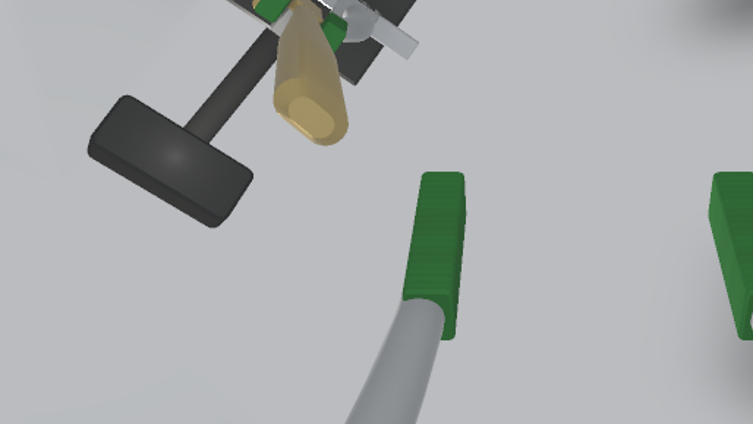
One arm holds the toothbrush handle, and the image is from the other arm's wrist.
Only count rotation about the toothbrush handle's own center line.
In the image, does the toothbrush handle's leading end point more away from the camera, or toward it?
toward
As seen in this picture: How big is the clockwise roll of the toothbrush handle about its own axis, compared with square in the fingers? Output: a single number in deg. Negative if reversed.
7.6
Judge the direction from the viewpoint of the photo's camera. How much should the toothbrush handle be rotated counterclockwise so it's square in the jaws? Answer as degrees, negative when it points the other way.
7.6
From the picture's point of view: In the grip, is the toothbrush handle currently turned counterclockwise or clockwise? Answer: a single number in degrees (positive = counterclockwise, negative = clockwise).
-7.6
